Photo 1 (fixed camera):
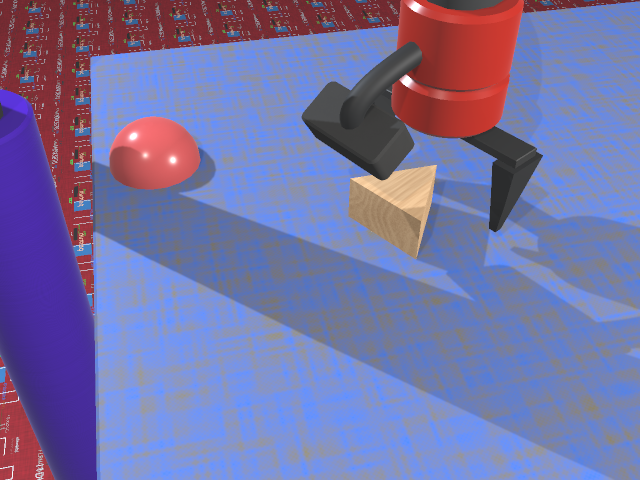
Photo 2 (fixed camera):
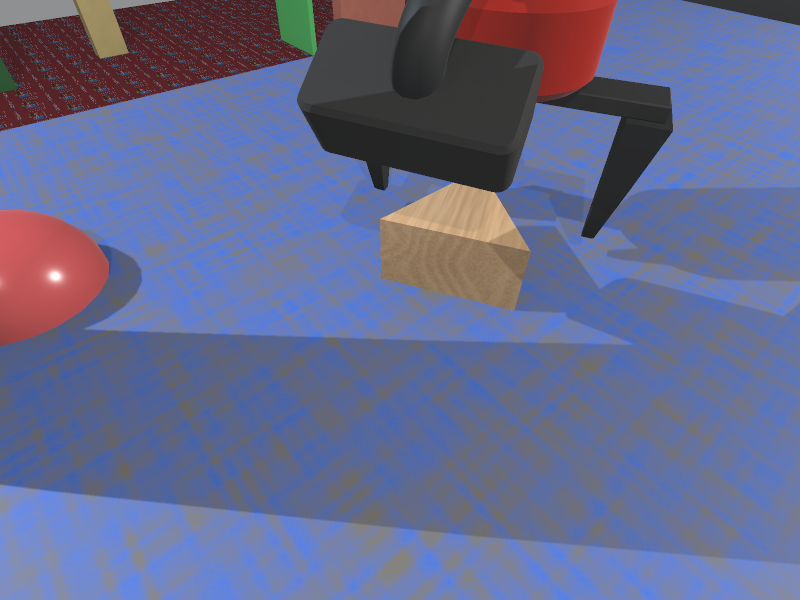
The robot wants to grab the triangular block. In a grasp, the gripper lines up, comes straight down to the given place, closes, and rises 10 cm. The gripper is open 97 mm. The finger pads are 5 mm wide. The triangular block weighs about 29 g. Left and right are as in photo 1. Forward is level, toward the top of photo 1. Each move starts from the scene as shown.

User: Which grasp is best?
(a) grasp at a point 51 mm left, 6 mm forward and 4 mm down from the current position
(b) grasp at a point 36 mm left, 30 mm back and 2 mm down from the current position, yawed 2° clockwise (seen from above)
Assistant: (b)

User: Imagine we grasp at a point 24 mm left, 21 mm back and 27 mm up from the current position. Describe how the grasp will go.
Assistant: The fingers miss it, and close on air.

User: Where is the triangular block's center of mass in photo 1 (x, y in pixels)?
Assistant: (400, 206)

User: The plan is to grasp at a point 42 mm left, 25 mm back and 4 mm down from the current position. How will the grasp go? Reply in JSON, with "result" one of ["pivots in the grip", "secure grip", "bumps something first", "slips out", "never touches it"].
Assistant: {"result": "secure grip"}

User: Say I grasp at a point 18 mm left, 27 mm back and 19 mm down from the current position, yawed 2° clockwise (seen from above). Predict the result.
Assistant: A finger hits the table on the way in.
